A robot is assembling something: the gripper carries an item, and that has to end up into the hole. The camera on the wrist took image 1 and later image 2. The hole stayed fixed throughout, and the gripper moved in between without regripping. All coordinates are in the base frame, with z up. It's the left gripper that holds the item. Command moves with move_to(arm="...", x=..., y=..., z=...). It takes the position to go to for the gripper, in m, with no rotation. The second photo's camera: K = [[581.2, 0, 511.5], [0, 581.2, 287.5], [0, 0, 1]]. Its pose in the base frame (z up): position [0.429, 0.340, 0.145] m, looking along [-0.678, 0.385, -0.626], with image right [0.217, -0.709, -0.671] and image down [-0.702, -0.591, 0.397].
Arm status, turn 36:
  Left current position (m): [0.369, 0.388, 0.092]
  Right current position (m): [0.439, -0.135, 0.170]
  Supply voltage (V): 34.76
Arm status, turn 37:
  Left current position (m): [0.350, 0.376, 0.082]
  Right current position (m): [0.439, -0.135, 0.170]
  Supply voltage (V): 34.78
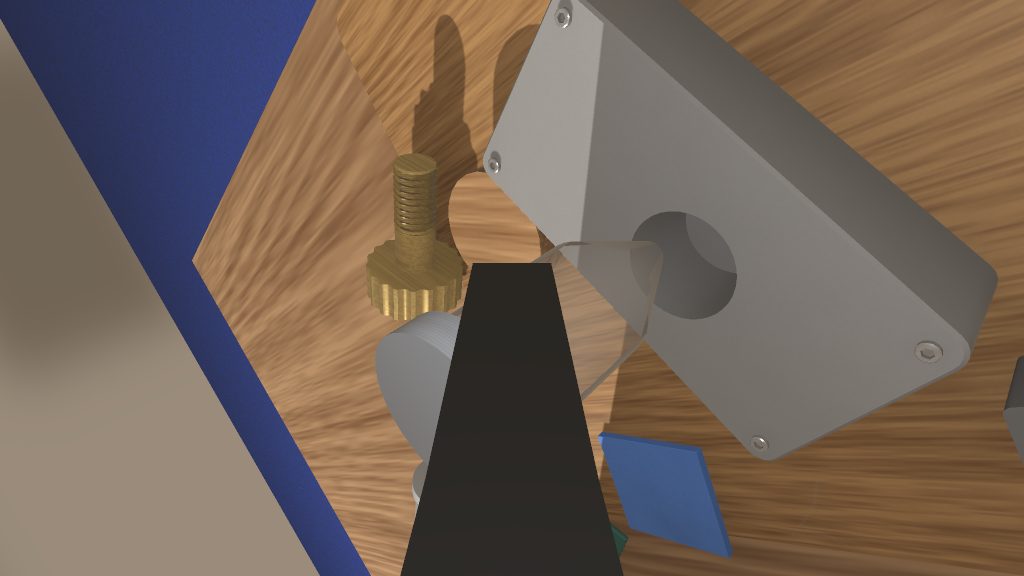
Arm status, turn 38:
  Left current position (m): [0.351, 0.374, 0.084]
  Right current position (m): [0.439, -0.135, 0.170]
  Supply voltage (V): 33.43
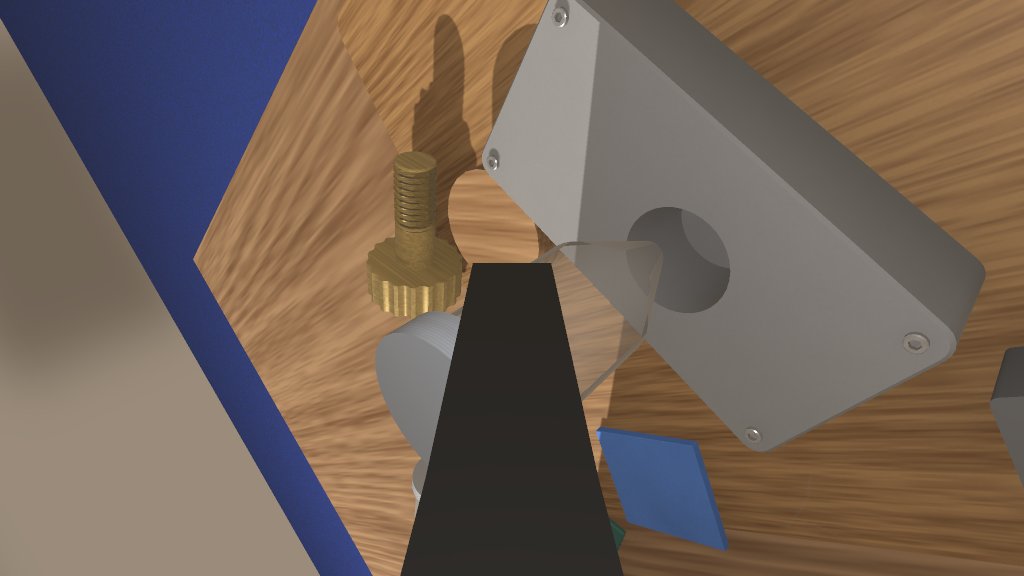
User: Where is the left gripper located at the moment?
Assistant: [0.351, 0.374, 0.084]
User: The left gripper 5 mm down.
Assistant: move_to(arm="left", x=0.351, y=0.374, z=0.079)
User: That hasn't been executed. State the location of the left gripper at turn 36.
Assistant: [0.369, 0.388, 0.092]
